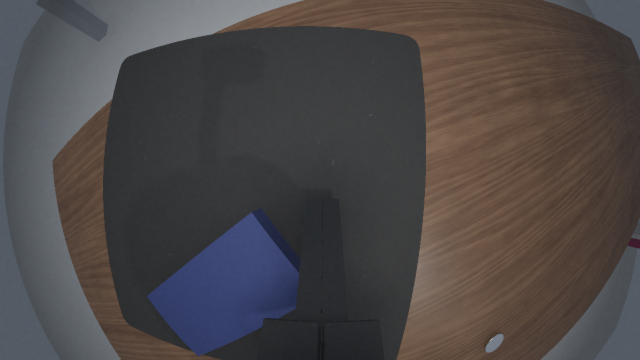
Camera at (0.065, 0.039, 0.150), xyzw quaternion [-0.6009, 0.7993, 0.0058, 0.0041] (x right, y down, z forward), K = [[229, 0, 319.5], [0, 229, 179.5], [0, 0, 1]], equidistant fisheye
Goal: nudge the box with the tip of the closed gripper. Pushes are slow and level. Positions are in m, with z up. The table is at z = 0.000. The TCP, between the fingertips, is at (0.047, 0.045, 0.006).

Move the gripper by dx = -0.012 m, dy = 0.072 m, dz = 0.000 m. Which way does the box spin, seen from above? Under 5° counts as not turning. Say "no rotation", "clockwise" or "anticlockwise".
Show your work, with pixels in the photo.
The push goes from (322, 208) to (227, 251).
In the photo, it goes mostly left.
The center of mass is at (222, 294).
The push's line passes above the center of mass.
Pushing left, above the center of mass, turns it counterclockwise.
Answer: anticlockwise
